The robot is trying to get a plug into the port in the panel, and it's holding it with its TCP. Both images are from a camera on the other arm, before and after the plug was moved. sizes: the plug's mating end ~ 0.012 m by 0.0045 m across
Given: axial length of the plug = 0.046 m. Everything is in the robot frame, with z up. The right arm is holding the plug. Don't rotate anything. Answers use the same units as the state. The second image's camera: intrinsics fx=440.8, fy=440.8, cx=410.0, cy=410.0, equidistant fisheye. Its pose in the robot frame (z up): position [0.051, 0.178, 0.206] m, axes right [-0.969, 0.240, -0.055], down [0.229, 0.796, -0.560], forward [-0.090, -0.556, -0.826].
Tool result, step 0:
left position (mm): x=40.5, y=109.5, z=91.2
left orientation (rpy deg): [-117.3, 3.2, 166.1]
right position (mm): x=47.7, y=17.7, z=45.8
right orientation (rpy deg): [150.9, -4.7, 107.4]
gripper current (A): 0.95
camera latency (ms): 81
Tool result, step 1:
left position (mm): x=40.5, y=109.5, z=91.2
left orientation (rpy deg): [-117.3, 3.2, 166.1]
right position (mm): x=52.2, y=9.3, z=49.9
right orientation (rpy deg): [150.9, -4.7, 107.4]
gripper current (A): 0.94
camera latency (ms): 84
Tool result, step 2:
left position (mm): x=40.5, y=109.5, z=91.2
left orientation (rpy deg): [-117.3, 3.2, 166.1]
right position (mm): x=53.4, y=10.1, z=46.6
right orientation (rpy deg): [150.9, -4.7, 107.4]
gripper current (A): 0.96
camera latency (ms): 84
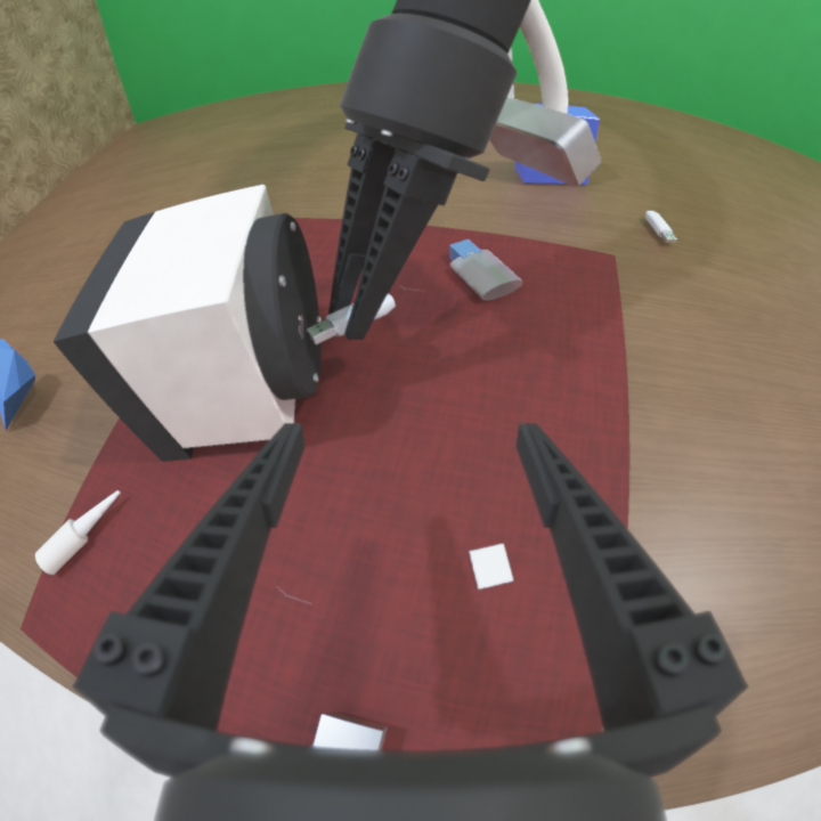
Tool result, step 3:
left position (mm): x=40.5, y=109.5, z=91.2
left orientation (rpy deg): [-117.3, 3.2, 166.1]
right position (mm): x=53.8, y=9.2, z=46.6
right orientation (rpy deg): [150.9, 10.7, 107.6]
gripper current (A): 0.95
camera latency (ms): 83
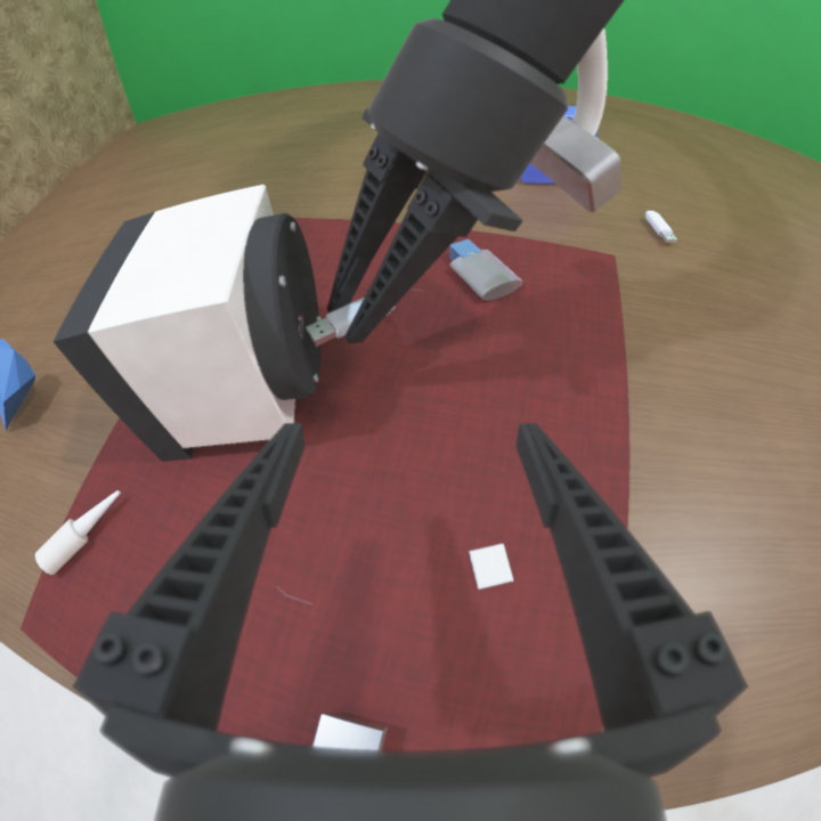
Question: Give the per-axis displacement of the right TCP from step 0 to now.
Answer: x=6.1, y=-8.5, z=0.8
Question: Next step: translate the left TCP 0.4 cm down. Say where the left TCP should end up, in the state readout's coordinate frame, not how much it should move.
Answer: x=40.5, y=109.5, z=87.2
